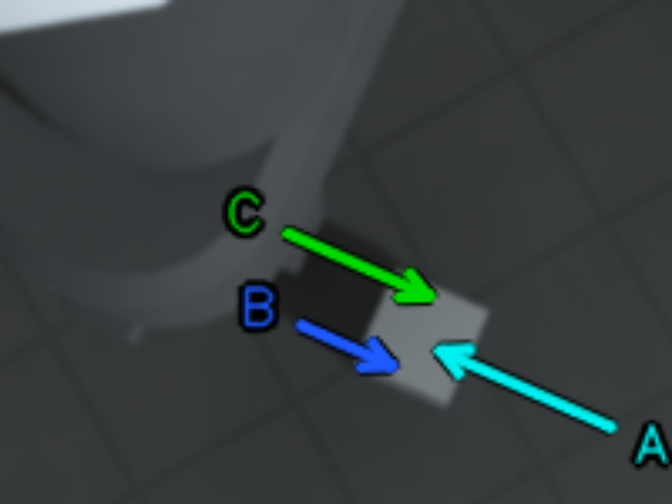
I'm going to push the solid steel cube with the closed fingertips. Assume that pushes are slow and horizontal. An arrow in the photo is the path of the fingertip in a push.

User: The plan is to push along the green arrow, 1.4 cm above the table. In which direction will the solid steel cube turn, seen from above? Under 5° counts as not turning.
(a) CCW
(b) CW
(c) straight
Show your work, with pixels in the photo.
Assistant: The push goes from [287, 233] to [428, 296].
In the photo, it goes mostly right.
The center of mass is at [421, 342].
The push's line passes above the center of mass.
Pushing right, above the center of mass, turns it clockwise.
Answer: b
